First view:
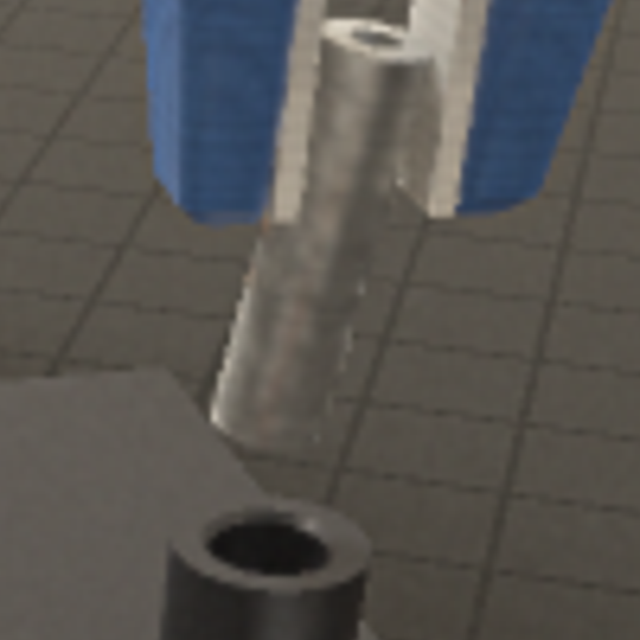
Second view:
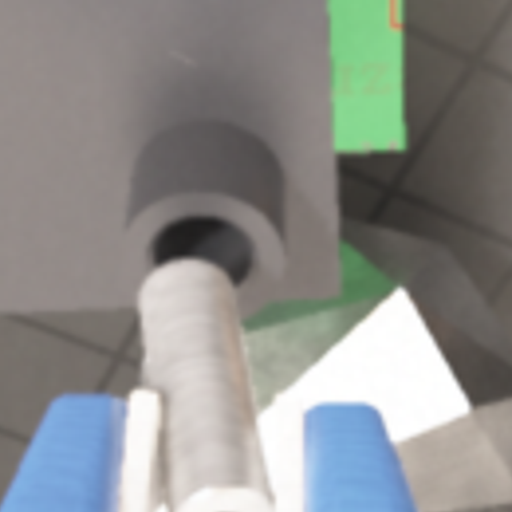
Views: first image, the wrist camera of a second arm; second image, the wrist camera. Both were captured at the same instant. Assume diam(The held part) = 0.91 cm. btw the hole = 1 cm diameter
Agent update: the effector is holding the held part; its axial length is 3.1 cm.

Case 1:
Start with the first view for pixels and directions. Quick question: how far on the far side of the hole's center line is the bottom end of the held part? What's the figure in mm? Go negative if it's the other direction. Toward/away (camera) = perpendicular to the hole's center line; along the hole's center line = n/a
1.8
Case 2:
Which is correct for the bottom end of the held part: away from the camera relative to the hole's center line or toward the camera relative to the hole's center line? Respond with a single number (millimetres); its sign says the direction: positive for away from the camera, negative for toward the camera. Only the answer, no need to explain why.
1.8
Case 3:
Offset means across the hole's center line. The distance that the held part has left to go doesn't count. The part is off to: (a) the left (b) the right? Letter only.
a
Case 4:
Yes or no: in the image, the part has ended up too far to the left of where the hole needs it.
Yes
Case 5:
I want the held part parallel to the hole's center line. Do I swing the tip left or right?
Right
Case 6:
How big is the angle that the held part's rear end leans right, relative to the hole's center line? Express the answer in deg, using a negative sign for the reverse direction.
8
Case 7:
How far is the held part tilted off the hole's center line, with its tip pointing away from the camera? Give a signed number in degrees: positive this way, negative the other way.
-3
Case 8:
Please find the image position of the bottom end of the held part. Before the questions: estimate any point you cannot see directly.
(264, 426)
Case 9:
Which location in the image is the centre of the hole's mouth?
(270, 542)
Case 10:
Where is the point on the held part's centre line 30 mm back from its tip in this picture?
(371, 56)
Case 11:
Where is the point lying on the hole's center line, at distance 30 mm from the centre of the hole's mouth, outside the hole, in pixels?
(319, 187)
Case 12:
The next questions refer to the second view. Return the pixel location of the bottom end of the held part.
(187, 299)
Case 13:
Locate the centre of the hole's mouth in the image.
(202, 262)
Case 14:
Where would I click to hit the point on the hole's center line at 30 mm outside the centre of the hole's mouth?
(187, 463)
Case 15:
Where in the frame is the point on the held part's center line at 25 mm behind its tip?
(215, 478)
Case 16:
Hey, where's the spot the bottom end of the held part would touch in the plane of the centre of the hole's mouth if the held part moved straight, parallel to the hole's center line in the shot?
(191, 243)
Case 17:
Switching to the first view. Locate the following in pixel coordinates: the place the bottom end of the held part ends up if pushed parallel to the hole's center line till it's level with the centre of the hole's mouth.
(251, 530)
